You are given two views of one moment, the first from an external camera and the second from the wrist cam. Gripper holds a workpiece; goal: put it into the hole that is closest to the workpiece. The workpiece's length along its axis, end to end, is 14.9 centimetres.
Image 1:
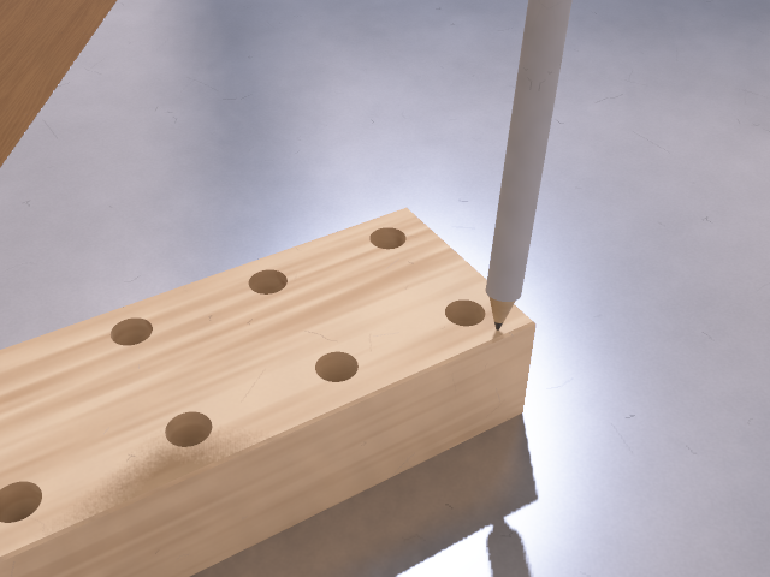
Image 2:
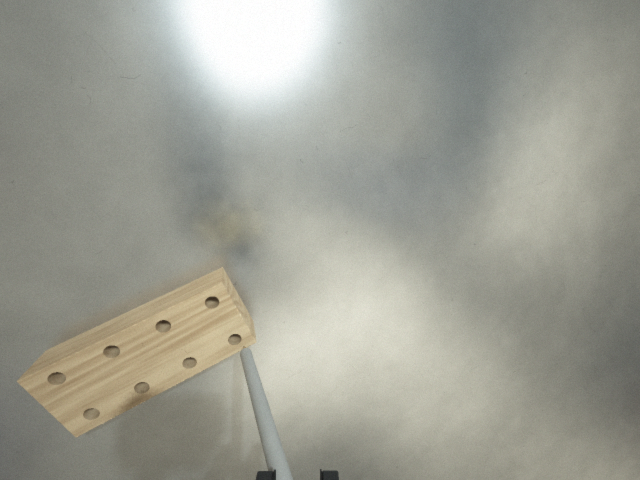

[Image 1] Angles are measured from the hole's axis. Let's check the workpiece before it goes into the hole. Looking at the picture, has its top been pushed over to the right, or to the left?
Right
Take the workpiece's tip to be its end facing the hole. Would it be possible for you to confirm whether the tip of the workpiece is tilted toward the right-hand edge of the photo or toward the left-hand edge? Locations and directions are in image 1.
It is tilted toward the left-hand edge.
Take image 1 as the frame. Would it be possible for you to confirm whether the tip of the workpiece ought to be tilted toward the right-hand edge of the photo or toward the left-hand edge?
It ought to be tilted toward the right-hand edge.
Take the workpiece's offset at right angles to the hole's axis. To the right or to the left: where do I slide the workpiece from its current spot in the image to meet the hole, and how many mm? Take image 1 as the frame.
To the left, 7.6 mm
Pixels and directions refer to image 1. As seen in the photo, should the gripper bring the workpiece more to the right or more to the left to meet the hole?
It should bring it more to the left.
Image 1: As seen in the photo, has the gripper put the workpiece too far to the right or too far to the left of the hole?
It has put it too far to the right.
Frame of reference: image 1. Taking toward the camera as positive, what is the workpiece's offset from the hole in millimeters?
4.8 mm
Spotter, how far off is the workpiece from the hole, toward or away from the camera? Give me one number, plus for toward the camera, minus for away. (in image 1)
+4.8 mm
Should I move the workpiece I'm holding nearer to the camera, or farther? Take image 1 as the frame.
I should move it farther.
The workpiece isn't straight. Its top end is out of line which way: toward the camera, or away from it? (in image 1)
away
